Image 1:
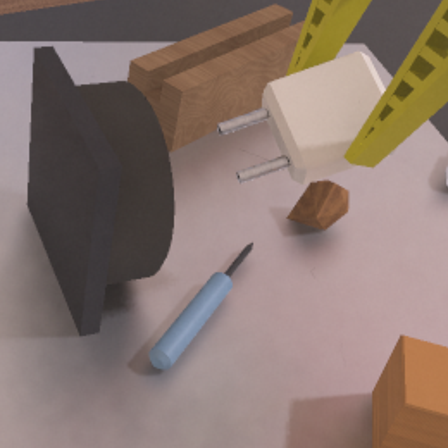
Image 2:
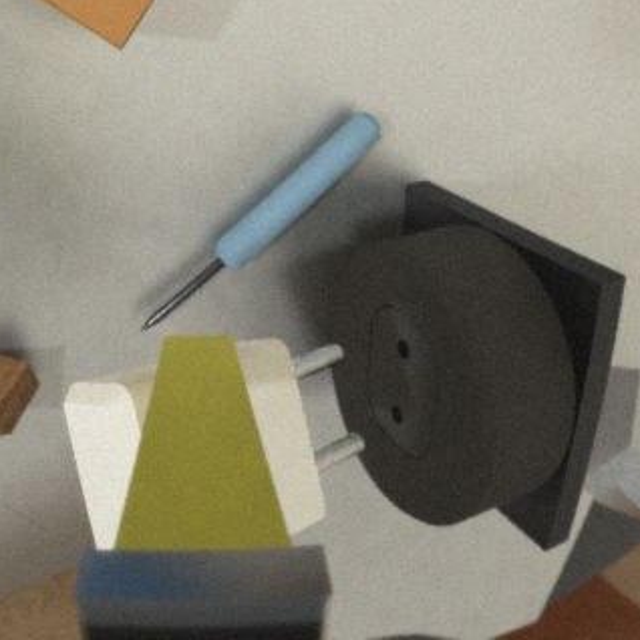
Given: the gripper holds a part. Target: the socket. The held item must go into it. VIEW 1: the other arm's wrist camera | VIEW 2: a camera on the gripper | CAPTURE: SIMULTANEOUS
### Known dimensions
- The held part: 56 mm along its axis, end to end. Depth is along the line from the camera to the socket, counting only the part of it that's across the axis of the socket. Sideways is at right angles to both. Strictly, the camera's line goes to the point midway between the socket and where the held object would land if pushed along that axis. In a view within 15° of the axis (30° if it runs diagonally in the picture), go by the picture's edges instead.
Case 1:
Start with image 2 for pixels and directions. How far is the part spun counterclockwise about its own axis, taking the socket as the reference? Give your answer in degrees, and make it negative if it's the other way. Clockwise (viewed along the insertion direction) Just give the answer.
+28
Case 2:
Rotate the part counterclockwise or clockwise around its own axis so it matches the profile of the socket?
clockwise
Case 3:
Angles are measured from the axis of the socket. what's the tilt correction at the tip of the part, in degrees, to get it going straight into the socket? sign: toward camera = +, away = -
+22°
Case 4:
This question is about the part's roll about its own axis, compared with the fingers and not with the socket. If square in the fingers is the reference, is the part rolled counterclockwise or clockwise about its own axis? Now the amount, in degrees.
26° counterclockwise
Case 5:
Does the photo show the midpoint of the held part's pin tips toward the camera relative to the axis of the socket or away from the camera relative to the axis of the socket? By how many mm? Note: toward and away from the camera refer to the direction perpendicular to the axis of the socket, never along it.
24 mm toward
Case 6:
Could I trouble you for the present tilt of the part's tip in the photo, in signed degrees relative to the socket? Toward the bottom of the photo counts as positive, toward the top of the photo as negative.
-7°
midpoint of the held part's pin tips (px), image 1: x=227, y=153
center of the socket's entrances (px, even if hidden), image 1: x=139, y=179
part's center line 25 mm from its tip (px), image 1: x=296, y=129
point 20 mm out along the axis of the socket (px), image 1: x=188, y=172
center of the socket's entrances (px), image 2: x=400, y=383
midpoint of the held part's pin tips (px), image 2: x=346, y=398
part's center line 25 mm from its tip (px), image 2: x=253, y=438
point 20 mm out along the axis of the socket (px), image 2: x=322, y=404
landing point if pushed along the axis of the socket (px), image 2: x=453, y=366
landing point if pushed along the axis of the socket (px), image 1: x=162, y=162
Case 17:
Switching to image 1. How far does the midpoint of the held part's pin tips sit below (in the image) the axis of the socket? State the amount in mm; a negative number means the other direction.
-5
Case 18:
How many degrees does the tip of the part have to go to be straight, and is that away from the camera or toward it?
20°, toward the camera
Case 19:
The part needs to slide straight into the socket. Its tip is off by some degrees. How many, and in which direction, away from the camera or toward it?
20 degrees, away from the camera.
